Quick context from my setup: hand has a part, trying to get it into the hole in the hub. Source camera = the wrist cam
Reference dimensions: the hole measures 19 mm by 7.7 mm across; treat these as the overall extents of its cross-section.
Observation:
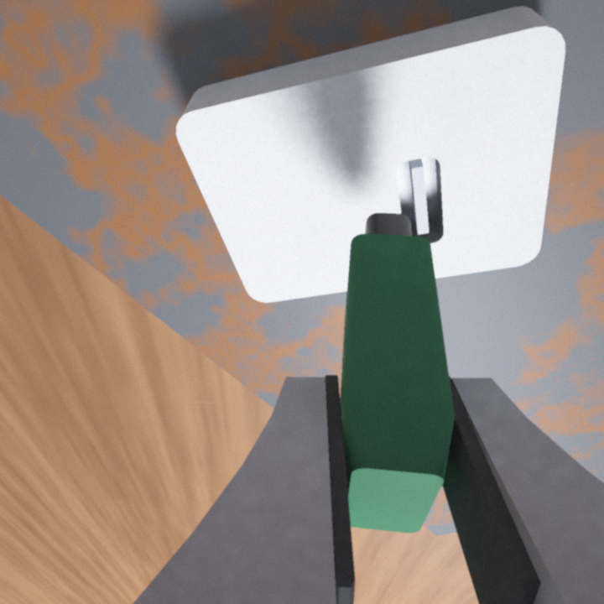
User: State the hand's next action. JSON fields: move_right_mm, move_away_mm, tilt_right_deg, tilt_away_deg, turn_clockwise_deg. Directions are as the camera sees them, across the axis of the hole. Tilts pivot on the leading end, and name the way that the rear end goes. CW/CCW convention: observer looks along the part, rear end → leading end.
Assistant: {"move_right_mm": 8.1, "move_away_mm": 0.2, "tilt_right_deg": 3, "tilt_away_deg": 0, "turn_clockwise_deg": -14}
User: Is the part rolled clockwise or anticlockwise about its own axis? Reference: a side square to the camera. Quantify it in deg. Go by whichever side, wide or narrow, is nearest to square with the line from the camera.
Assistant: clockwise, 7 deg
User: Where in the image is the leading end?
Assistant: (382, 256)
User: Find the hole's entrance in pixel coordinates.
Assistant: (421, 204)
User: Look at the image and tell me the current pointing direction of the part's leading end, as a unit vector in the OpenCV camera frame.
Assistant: [0.10, -0.71, 0.69]
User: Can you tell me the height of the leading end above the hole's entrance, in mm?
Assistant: 13 mm
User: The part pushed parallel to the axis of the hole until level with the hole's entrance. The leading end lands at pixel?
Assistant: (378, 213)
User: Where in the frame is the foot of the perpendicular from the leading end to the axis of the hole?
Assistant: (431, 248)
